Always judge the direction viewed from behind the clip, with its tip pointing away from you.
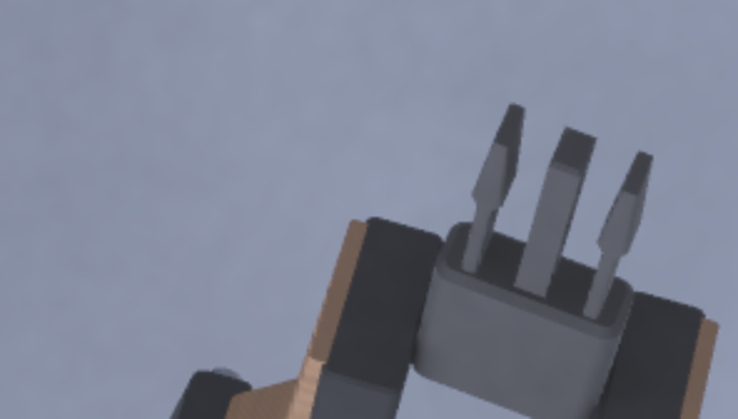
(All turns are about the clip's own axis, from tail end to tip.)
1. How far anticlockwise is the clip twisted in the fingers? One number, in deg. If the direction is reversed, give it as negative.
7
